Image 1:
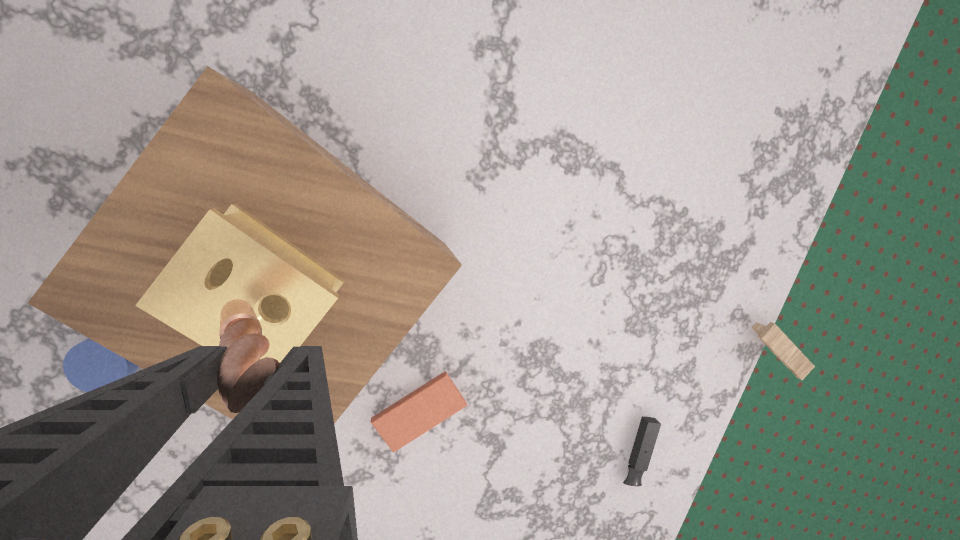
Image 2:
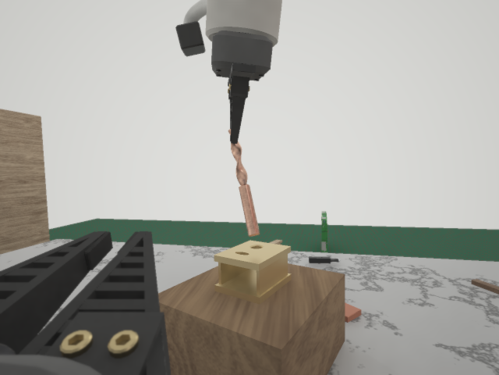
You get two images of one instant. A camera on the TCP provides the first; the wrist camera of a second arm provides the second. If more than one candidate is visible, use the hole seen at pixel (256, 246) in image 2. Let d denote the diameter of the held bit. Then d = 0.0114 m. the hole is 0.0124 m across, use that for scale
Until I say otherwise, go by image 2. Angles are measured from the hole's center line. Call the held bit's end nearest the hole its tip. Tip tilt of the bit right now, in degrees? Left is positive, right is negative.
-11°
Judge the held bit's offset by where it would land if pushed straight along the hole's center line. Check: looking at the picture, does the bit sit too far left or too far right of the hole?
Too far left
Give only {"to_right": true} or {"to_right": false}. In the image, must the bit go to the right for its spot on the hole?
{"to_right": true}
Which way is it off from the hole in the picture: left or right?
Left
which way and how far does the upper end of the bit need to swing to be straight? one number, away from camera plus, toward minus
-16°
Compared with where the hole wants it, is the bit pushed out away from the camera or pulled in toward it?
Pulled in
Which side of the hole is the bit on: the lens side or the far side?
the lens side
